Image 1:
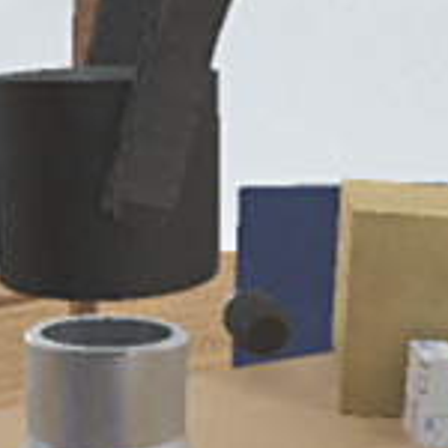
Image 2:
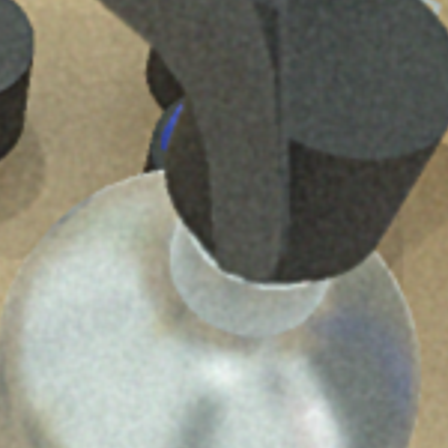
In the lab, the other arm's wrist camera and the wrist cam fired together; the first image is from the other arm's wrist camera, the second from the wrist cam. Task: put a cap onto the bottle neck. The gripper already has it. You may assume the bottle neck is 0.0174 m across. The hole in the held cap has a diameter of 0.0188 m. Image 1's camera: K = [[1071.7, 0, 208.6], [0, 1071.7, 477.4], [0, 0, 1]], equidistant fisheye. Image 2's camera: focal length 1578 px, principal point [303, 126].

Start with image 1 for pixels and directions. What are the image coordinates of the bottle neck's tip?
[106, 331]
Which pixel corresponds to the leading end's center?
[107, 272]
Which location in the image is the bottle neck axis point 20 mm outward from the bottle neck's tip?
[108, 143]
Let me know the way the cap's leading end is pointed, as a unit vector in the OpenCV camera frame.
[0.00, 0.90, 0.43]
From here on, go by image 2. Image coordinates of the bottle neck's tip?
[267, 214]
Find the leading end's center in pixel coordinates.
[278, 183]
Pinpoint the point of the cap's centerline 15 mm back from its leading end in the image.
[322, 92]
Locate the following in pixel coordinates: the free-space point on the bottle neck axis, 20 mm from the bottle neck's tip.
[310, 103]
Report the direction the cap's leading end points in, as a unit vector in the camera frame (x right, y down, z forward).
[-0.29, 0.59, 0.76]
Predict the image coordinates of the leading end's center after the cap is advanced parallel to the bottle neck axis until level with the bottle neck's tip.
[265, 216]
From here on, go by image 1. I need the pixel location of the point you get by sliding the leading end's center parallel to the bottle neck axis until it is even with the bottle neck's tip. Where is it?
[107, 331]
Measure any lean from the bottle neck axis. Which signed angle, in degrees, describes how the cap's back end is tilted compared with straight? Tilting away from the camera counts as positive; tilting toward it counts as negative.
-4.0°
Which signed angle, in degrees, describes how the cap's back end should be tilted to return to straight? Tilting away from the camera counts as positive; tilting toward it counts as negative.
+4.0°
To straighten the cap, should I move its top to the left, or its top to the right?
Top to the right
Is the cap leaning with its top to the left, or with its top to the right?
Top to the left
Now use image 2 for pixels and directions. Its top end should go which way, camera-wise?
Toward the camera.
